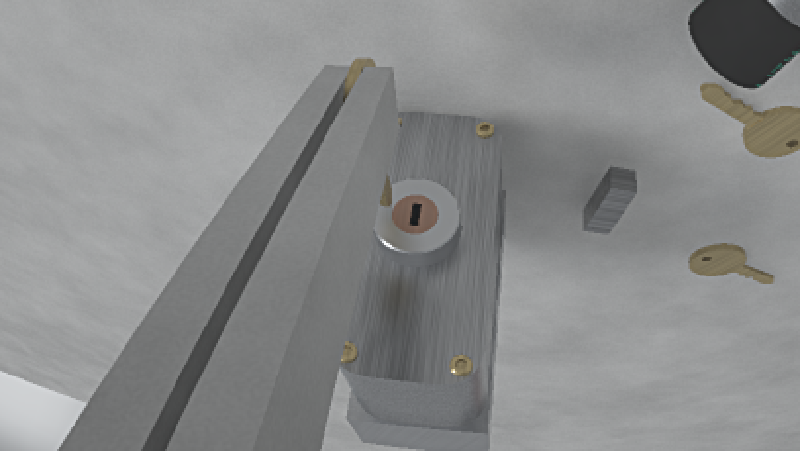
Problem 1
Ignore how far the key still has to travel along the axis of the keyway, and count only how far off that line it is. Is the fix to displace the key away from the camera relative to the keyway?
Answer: No
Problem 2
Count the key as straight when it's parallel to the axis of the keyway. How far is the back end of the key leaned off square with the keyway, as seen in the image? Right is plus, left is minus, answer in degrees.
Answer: -2.6°
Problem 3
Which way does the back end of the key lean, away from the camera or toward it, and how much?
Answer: Away from the camera, 5.5 degrees.
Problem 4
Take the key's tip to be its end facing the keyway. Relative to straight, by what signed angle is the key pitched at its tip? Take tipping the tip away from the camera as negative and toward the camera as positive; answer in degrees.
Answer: +5.5°
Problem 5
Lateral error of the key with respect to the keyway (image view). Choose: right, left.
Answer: Left
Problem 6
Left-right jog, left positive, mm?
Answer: -6.5 mm
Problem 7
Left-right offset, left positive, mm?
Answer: 6.5 mm
